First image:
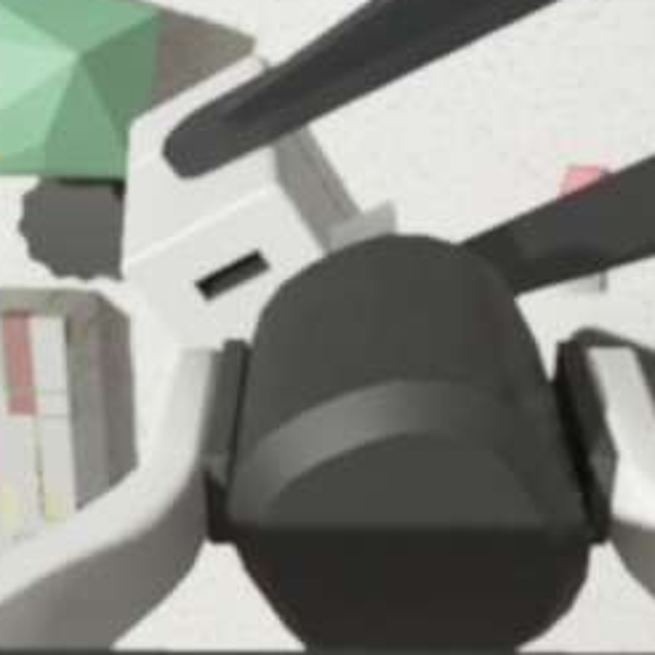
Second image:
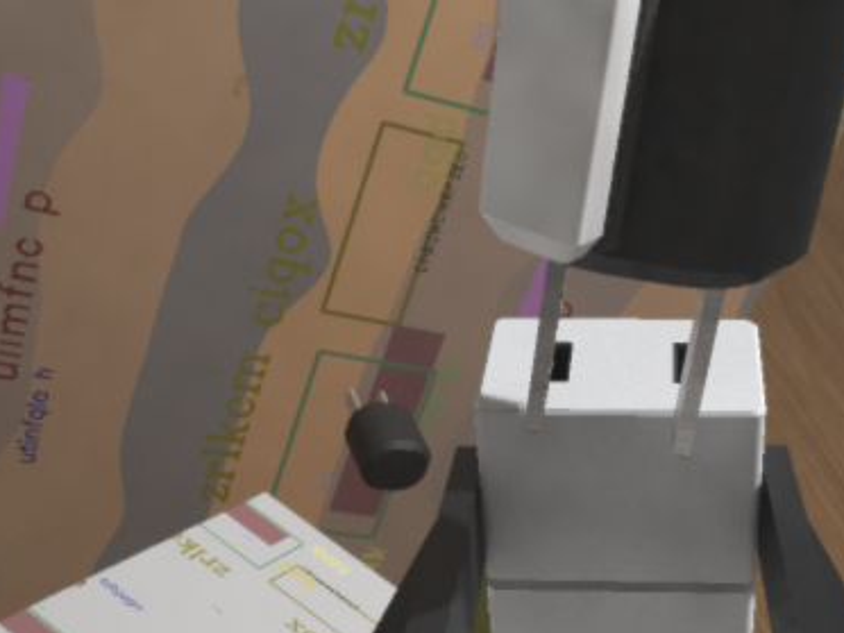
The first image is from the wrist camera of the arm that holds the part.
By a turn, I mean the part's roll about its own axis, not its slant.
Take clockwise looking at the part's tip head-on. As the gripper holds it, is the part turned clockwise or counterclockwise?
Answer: clockwise
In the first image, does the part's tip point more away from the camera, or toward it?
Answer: away
